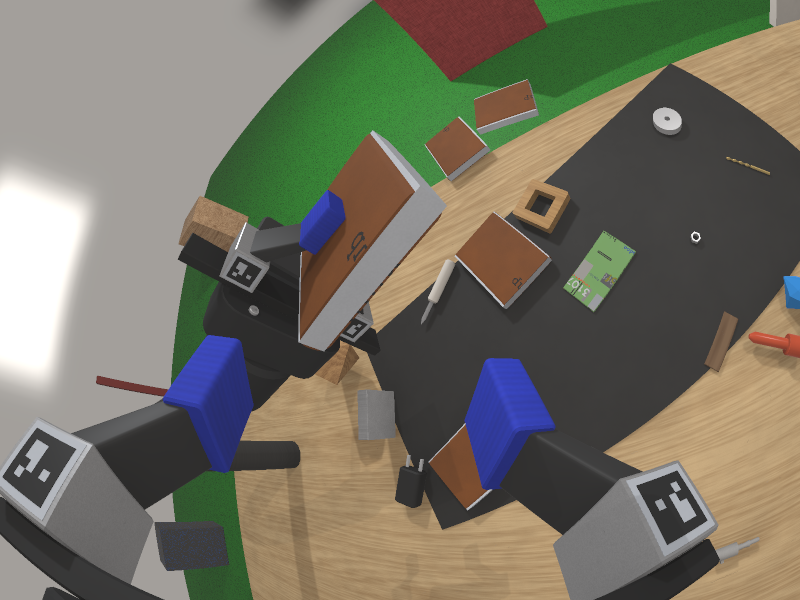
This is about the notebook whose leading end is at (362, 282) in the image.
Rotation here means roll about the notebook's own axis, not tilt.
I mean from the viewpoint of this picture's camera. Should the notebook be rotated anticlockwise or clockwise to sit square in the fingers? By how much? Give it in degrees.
Clockwise, 5°
